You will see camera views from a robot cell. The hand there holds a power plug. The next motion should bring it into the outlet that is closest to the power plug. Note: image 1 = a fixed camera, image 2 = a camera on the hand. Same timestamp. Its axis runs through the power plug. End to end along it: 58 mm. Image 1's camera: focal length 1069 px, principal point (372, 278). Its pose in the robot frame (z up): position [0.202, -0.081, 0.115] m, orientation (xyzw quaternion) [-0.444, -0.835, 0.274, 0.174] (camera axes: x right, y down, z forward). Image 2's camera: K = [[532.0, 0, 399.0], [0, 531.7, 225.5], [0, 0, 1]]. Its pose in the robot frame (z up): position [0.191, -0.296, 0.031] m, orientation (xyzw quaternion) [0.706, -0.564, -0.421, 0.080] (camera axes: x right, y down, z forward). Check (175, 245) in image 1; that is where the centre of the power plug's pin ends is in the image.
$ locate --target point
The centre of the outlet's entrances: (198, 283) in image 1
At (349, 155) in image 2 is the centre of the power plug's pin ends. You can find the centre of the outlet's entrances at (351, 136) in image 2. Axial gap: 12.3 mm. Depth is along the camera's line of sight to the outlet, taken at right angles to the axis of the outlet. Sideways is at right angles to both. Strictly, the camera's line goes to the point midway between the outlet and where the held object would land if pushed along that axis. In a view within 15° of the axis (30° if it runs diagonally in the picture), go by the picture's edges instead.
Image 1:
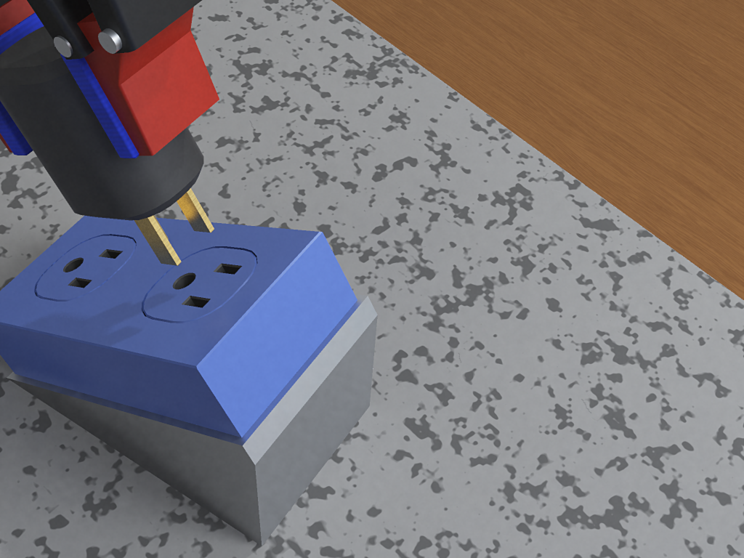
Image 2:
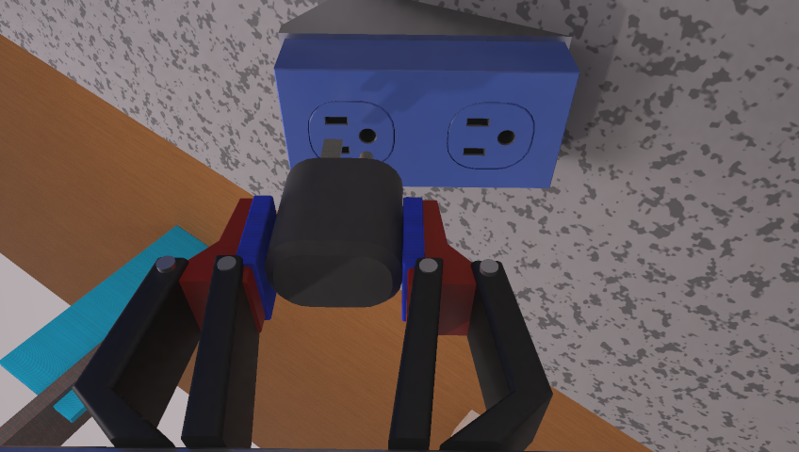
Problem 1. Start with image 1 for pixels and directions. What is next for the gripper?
It's lined up and straight, so guide it straight in.
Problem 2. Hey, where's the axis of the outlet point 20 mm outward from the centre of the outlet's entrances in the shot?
(161, 221)
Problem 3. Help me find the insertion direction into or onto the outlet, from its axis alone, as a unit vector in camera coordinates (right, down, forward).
[0.38, 0.76, 0.53]
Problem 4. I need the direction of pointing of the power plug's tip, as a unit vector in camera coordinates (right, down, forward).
[0.37, 0.76, 0.54]
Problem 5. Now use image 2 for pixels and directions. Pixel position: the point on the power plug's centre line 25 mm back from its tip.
(343, 202)
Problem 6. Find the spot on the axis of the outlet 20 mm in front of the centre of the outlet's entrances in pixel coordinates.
(347, 169)
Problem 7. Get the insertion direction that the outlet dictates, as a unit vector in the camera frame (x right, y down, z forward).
[0.01, -0.68, 0.73]
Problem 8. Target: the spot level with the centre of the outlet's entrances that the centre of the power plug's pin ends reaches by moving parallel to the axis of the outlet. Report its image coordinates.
(352, 136)
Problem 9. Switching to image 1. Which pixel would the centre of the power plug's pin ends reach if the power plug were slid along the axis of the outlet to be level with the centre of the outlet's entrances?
(198, 283)
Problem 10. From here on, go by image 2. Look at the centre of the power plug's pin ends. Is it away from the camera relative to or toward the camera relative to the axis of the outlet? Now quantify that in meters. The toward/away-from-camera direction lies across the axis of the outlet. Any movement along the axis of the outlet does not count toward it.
0.0000 m
